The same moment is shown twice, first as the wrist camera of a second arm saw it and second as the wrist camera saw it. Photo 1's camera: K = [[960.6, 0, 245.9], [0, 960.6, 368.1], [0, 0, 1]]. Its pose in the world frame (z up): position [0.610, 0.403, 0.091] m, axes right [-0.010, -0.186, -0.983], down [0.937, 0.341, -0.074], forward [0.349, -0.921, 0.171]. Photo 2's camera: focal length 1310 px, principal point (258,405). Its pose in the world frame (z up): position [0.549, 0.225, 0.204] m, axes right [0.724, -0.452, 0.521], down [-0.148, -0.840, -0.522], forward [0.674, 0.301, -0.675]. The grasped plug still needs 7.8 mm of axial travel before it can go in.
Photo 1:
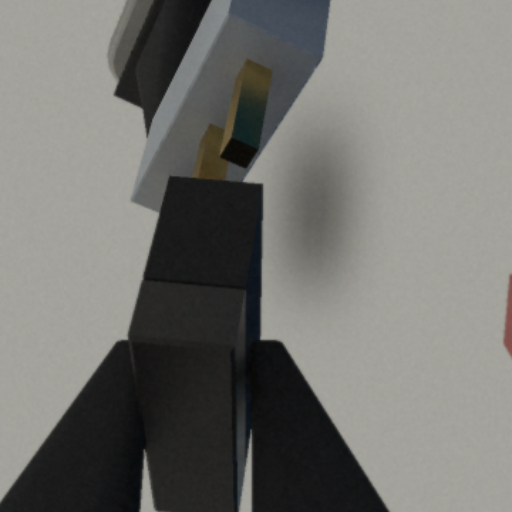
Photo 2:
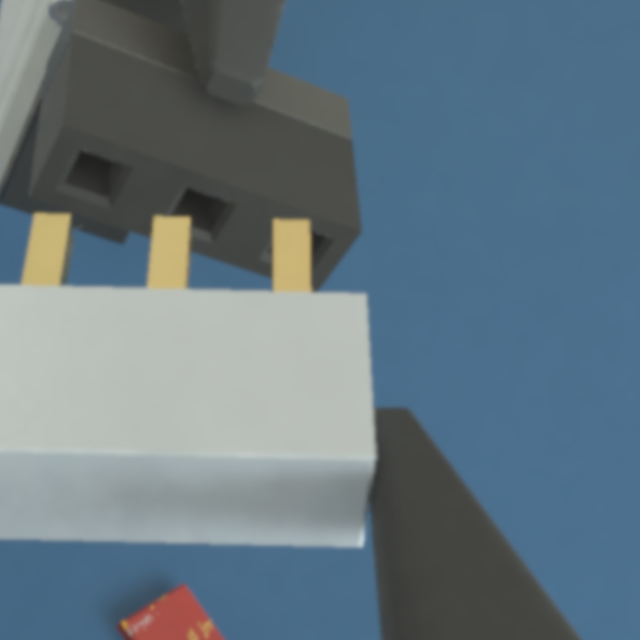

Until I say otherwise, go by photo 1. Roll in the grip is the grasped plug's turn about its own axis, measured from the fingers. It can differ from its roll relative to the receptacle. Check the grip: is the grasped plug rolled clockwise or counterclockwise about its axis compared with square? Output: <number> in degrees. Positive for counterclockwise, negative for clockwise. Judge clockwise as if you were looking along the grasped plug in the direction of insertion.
0.0
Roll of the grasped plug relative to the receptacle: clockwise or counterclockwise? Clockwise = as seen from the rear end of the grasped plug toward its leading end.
counterclockwise
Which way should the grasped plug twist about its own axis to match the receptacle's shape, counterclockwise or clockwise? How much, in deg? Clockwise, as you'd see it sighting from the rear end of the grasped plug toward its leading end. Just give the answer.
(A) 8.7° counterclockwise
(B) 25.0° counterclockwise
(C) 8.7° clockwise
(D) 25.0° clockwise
D
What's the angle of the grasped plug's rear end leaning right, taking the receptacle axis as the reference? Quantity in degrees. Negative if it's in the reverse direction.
-0.4
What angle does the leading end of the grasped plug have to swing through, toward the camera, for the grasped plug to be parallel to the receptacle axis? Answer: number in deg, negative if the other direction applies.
+2.3
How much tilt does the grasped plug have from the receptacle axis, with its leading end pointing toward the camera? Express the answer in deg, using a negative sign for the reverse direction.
-2.3
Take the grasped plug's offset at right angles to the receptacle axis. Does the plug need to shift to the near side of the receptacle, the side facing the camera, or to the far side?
far
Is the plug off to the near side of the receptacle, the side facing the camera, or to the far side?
near
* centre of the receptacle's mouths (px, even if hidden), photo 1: (219,284)
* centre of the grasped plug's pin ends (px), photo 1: (200,214)
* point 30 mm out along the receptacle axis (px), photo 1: (248,134)
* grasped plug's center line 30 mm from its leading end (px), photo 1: (232,67)
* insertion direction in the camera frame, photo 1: [-0.13, 0.79, -0.61]
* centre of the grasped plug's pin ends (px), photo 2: (172,230)
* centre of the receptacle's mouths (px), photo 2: (198,215)
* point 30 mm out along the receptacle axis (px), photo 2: (196,432)
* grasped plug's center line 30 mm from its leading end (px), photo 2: (153,463)
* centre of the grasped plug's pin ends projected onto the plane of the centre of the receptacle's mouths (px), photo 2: (174,179)
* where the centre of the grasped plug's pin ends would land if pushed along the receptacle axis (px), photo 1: (190,257)
